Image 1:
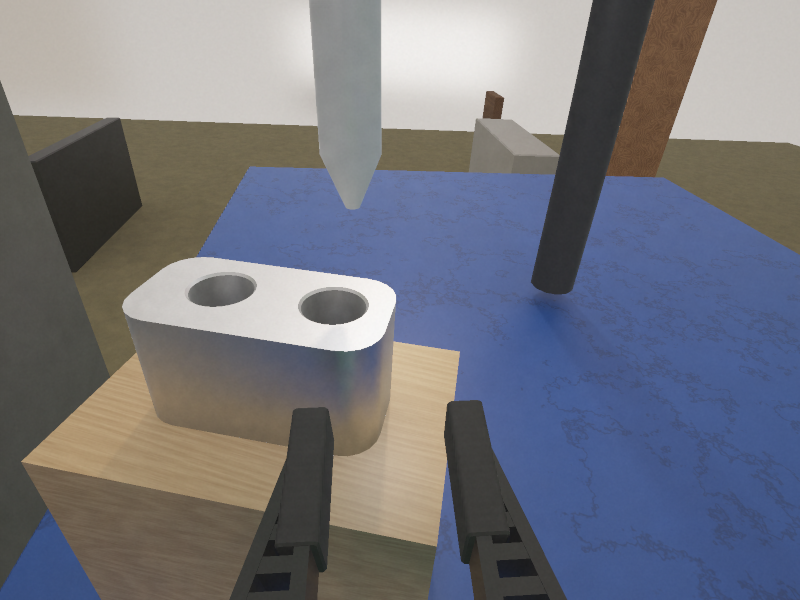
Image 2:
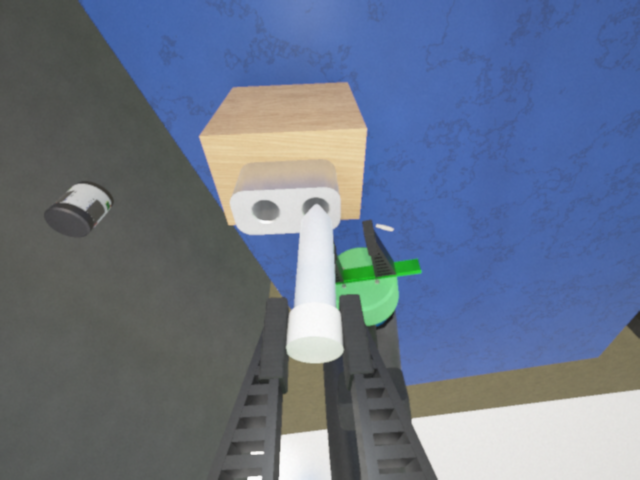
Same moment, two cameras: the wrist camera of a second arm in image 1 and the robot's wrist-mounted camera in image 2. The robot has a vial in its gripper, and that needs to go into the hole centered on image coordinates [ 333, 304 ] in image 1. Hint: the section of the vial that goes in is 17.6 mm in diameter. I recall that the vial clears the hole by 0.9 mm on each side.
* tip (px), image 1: (352, 206)
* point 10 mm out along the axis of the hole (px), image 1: (333, 275)
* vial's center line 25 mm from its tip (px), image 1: (349, 119)
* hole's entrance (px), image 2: (315, 209)
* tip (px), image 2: (316, 207)
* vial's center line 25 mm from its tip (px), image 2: (316, 234)
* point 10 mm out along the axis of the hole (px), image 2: (316, 218)
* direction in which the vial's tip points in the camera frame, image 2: [0.00, -0.67, 0.74]
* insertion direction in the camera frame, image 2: [-0.04, -0.68, 0.73]
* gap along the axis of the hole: 23.7 mm
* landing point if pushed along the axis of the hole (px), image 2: (315, 186)
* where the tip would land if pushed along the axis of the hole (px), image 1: (352, 275)
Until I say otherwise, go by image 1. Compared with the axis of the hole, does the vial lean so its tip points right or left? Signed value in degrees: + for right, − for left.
2
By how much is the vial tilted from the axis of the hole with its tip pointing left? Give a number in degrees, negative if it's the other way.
-2
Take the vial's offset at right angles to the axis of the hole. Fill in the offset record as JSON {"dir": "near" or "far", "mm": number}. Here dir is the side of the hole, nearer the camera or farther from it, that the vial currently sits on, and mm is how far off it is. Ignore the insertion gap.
{"dir": "far", "mm": 17.9}
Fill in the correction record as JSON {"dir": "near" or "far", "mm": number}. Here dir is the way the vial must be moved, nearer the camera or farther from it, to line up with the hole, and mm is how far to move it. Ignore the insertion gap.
{"dir": "near", "mm": 17.9}
